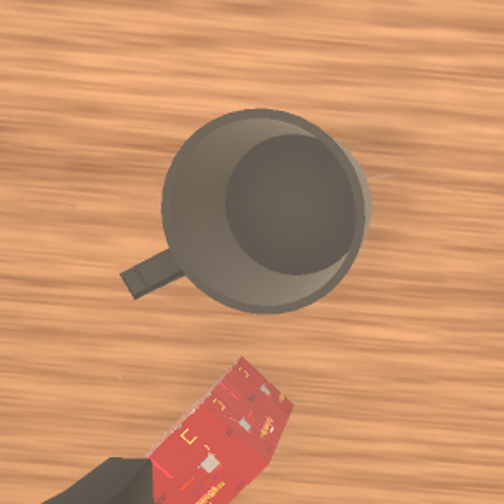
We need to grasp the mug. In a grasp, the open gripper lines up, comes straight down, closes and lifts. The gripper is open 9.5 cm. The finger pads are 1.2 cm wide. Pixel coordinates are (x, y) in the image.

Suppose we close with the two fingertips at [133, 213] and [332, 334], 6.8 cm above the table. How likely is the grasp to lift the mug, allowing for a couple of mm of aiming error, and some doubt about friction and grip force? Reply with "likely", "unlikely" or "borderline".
likely
